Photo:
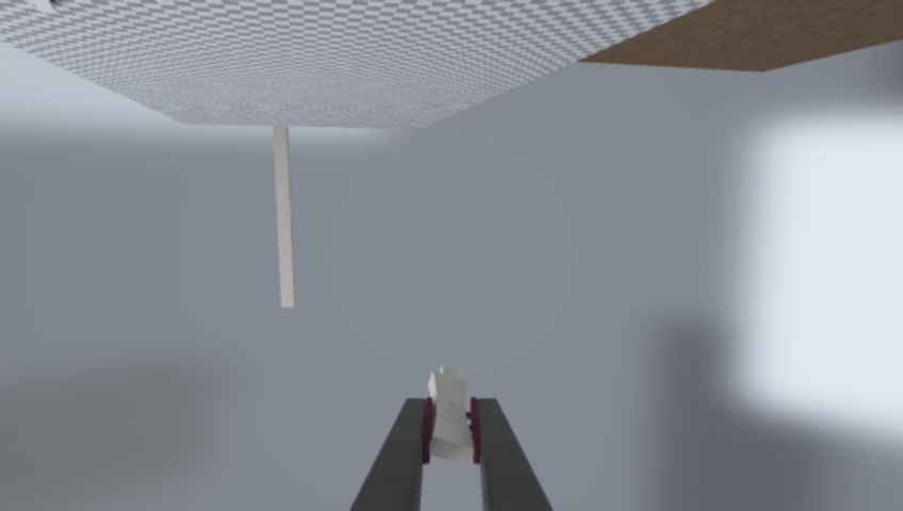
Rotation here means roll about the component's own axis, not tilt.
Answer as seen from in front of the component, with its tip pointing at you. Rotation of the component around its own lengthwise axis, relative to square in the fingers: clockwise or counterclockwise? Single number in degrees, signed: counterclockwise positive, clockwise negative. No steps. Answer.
19.0
